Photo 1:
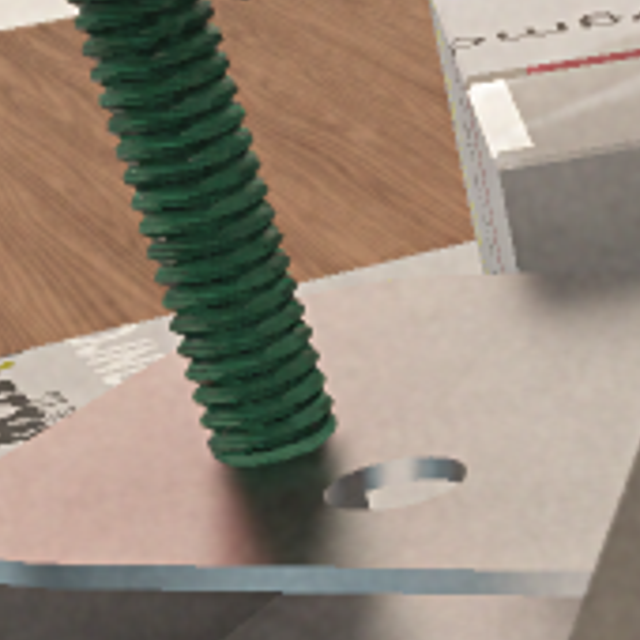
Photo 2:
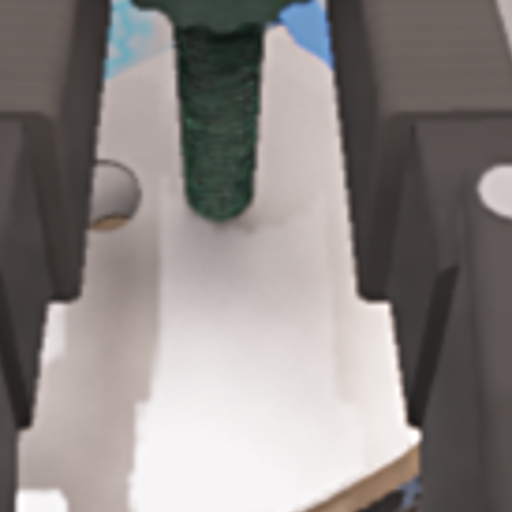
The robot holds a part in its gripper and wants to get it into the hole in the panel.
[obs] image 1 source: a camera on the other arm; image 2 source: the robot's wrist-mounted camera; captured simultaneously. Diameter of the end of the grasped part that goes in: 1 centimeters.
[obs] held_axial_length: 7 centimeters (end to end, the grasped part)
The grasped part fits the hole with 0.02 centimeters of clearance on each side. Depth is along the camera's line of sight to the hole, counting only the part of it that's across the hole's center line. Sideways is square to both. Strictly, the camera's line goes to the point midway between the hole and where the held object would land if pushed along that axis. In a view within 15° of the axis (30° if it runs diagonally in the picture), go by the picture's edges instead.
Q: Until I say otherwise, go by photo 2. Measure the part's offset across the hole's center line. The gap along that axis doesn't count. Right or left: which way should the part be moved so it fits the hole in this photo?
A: left

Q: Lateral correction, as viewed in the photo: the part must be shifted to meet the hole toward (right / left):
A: Left

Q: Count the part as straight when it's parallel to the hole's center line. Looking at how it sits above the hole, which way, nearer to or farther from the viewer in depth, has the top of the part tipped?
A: Away from the viewer

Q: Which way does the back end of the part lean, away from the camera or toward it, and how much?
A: Away from the camera, 4 degrees.
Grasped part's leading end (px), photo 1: (276, 441)
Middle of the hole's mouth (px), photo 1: (396, 482)
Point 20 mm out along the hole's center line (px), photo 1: (341, 228)
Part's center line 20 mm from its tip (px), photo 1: (202, 202)
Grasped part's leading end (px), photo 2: (219, 190)
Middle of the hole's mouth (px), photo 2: (102, 195)
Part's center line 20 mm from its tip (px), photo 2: (219, 122)
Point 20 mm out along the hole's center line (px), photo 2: (88, 139)
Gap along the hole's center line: 0.5 mm
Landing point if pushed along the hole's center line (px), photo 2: (219, 191)
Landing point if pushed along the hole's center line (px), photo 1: (277, 447)

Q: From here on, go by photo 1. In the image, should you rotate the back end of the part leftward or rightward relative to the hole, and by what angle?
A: Rightward, 4°

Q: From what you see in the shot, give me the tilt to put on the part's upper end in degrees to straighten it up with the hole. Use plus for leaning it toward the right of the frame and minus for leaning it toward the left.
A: 4°
